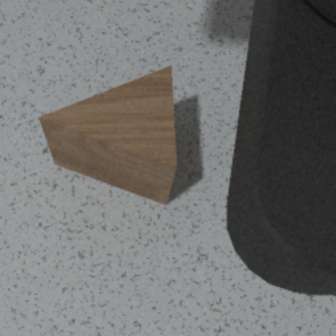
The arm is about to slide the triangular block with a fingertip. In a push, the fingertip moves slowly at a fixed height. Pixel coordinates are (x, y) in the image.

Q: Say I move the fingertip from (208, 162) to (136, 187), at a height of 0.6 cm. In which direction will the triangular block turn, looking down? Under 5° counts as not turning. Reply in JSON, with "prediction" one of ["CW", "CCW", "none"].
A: {"prediction": "CW"}

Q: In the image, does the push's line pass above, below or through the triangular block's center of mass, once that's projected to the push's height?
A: Below it
